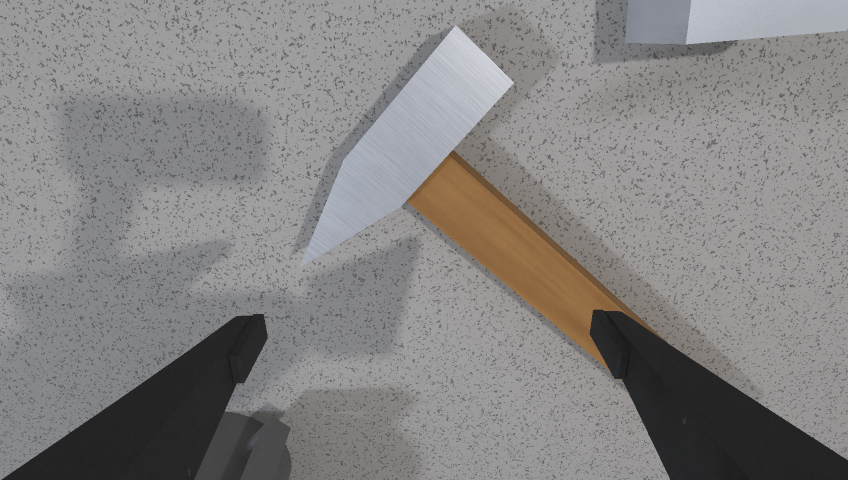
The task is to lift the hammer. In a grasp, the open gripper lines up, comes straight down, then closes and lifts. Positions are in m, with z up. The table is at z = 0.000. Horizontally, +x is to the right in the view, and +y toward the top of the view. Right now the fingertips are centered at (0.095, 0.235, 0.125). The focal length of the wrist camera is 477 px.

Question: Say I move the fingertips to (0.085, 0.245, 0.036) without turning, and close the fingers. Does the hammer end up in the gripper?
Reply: No
